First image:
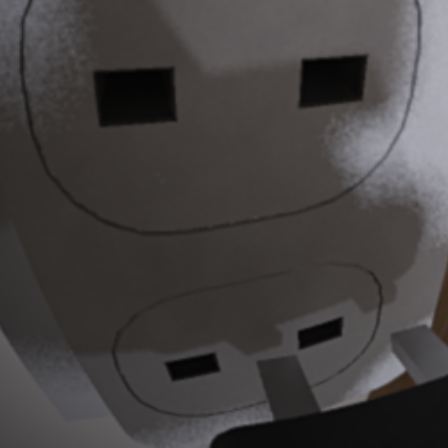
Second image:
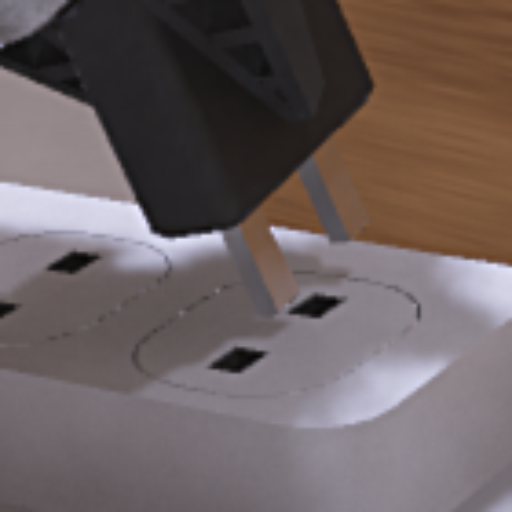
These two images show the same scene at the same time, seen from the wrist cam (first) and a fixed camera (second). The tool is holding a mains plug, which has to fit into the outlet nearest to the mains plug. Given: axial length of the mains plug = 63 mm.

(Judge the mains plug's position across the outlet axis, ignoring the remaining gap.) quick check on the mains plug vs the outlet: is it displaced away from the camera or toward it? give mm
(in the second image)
away from the camera, 11 mm
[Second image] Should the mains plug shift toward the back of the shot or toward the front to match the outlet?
Toward the front
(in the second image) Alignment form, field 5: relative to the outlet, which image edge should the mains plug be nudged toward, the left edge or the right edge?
Left edge
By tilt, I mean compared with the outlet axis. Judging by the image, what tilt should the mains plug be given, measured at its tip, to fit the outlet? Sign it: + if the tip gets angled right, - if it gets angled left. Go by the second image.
-19°
